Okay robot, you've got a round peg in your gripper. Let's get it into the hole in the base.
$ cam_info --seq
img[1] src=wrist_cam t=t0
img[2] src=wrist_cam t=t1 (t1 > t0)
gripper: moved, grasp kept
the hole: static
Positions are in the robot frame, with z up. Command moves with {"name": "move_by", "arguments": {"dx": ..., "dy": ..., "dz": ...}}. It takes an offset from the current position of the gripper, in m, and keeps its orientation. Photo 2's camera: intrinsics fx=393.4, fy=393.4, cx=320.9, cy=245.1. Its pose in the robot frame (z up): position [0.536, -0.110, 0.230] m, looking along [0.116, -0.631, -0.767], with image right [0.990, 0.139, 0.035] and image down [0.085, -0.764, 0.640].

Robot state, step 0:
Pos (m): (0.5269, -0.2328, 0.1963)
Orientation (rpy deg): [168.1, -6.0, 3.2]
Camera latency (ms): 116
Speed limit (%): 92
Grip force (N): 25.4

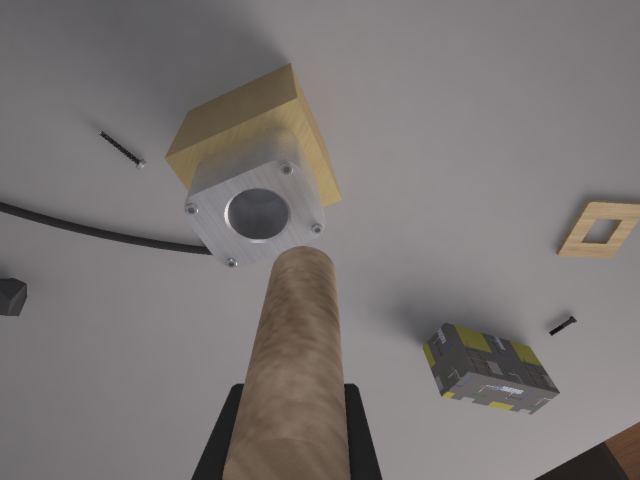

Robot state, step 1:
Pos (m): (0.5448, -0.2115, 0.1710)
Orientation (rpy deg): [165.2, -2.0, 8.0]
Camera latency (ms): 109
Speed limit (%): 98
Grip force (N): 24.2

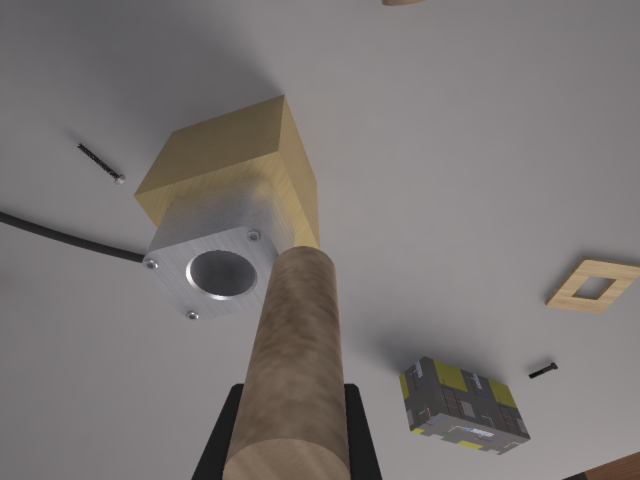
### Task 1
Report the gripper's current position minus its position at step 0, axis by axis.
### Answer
(0.0179, 0.0213, -0.0253)
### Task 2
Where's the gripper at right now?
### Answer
(0.5448, -0.2115, 0.1710)
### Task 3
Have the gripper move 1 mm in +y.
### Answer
{"name": "move_by", "arguments": {"dx": 0.0000, "dy": 0.0010, "dz": 0.0000}}
